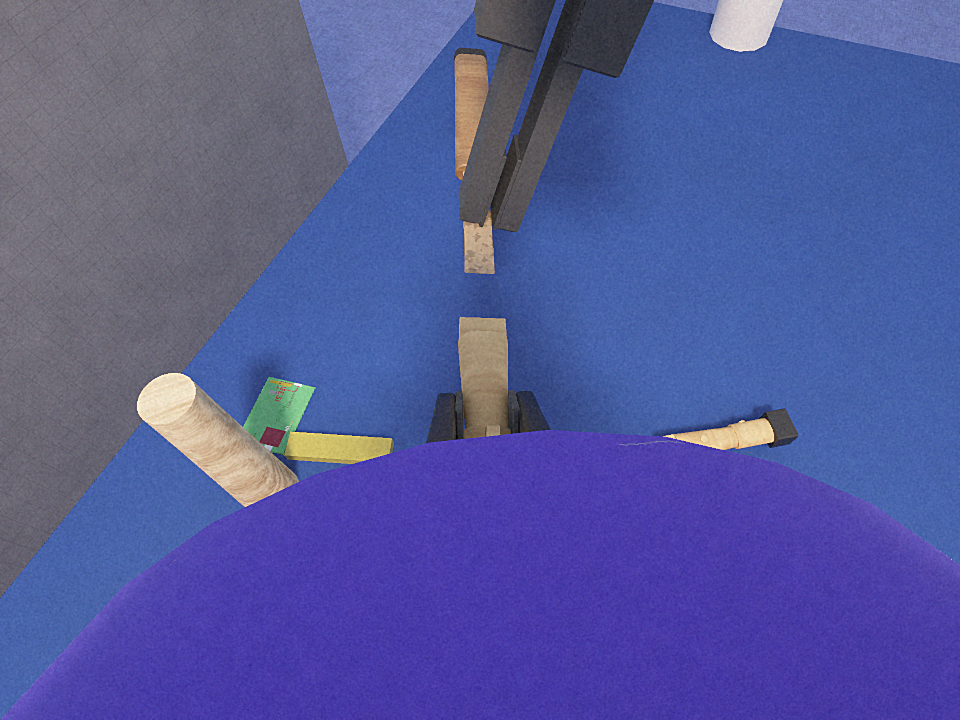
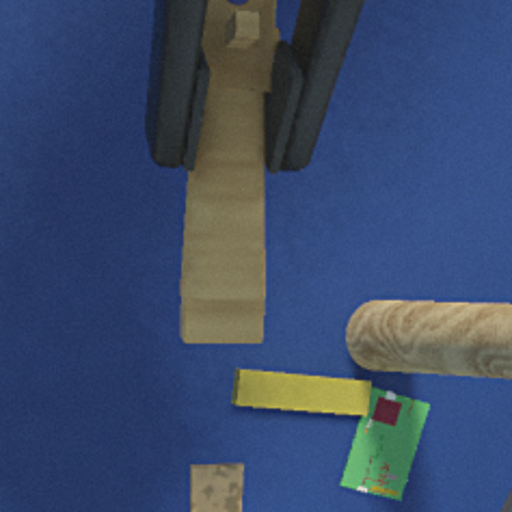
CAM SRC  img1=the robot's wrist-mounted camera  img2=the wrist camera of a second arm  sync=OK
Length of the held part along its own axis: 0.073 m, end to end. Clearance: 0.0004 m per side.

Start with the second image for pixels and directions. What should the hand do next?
It's lined up and straight, so push it straight on.
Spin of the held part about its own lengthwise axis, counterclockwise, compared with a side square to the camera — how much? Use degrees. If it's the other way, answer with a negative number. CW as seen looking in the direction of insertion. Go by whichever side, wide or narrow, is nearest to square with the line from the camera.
11
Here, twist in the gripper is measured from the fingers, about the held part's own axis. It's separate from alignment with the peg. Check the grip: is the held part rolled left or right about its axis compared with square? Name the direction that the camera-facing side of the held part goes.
left
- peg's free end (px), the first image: (479, 271)
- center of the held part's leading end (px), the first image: (481, 323)
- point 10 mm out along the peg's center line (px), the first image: (480, 291)
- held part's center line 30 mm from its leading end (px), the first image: (485, 400)
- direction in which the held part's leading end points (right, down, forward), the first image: [-0.04, -0.78, 0.62]
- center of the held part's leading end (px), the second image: (221, 340)
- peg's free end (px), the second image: (217, 465)
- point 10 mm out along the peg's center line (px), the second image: (218, 415)
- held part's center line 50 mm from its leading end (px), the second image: (230, 34)
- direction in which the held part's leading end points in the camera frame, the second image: [-0.02, 0.95, 0.32]
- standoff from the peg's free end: 24 mm
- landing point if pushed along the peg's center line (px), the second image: (217, 465)
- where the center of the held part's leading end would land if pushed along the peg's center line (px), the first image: (479, 271)
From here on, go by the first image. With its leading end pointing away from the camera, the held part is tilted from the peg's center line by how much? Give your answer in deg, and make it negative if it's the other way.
0
